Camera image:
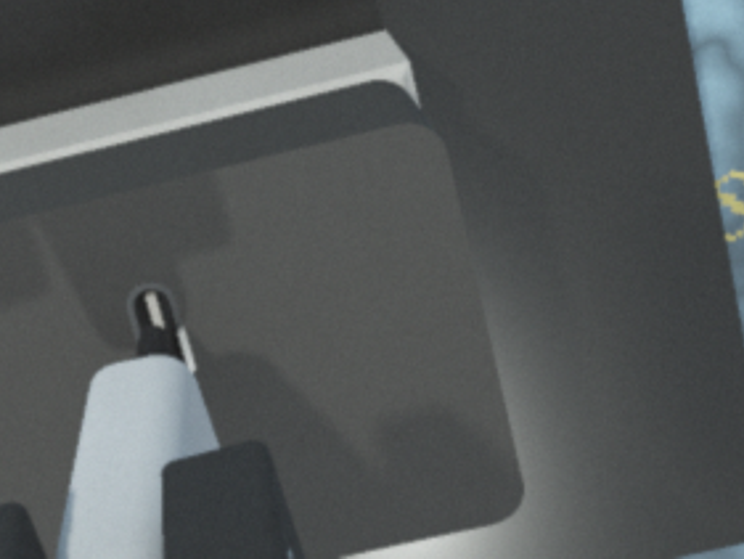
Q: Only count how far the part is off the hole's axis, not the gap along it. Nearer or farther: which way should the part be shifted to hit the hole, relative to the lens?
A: Nearer

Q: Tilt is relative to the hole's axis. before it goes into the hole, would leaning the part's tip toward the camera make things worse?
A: yes

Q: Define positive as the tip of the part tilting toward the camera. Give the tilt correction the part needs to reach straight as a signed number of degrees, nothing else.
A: -6

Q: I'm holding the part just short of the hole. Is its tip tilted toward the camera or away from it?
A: Toward the camera.

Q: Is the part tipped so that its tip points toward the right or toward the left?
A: Its tip points toward the right.

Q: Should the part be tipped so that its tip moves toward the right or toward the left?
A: Its tip should move toward the left.

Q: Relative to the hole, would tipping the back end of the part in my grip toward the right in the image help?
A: Yes
